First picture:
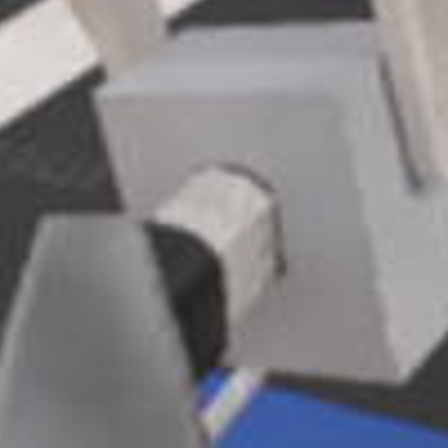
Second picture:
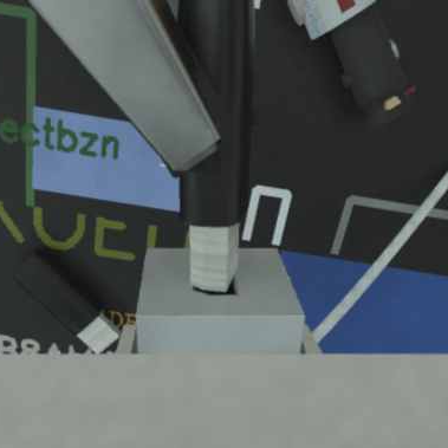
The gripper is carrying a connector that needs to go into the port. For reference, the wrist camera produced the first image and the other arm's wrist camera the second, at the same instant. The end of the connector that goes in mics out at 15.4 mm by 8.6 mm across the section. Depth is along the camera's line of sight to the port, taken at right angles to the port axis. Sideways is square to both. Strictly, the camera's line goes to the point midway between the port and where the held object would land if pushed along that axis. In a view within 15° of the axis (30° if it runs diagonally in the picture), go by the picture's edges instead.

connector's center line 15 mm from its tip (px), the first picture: [178, 294]
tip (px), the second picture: [213, 278]
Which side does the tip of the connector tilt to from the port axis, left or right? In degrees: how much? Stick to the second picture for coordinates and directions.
right, 1 deg
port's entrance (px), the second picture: [213, 279]
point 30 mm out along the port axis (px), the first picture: [100, 353]
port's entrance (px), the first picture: [245, 227]
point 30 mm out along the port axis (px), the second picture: [218, 143]
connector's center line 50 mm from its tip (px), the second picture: [217, 24]
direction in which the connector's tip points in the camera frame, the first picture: [0.52, -0.52, 0.68]
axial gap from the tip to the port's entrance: 0.0 cm
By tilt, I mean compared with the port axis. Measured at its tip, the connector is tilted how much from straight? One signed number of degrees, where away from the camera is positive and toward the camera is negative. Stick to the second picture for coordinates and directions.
-2°
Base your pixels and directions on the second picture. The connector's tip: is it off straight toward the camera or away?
Toward, by 2°.
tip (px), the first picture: [243, 229]
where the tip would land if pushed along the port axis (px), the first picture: [245, 227]
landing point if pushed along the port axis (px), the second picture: [213, 279]
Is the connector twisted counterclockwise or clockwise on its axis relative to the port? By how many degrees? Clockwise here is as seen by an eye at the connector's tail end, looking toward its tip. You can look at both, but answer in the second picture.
clockwise, 14 deg
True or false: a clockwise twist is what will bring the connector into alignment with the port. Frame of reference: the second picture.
False
